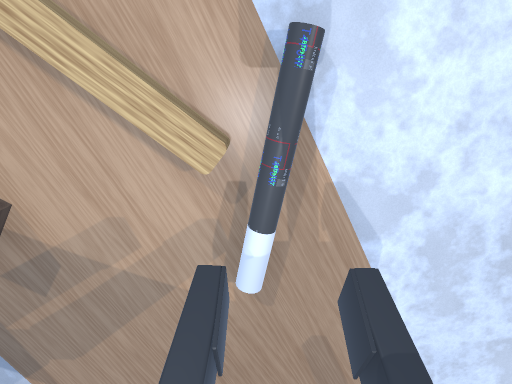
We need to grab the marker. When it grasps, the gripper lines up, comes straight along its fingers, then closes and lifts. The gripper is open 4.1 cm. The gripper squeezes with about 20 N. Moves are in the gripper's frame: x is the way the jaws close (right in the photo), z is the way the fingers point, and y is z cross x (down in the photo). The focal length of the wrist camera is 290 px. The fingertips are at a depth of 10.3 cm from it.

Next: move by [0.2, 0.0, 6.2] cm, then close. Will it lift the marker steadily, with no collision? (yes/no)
yes

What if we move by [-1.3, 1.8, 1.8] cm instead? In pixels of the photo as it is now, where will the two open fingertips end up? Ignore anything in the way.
[204, 268] and [296, 270]

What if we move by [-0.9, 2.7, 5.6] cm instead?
[223, 221] and [296, 222]

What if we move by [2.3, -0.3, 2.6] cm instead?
[287, 225] and [386, 226]
